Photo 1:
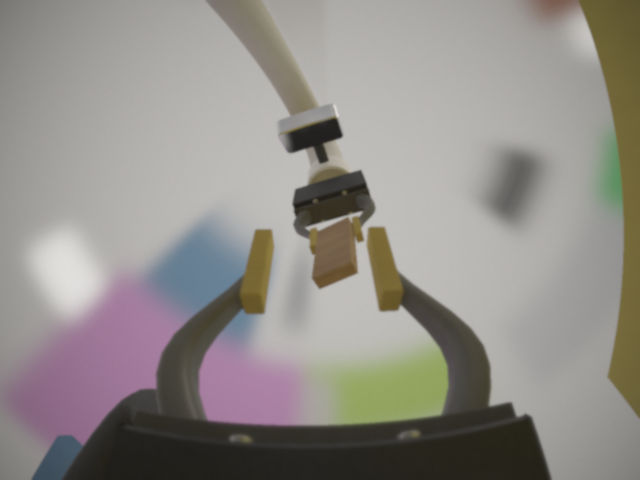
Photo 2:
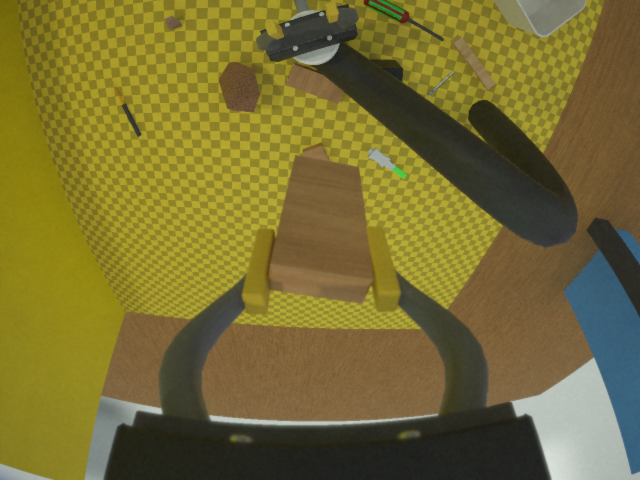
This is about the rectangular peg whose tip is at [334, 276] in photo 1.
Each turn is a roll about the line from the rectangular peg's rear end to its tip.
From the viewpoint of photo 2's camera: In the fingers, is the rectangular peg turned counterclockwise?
no
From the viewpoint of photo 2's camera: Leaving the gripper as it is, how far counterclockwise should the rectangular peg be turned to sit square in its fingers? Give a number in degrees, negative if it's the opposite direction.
11.5
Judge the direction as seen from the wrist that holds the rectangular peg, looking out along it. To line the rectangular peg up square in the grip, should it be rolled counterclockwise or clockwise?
counterclockwise
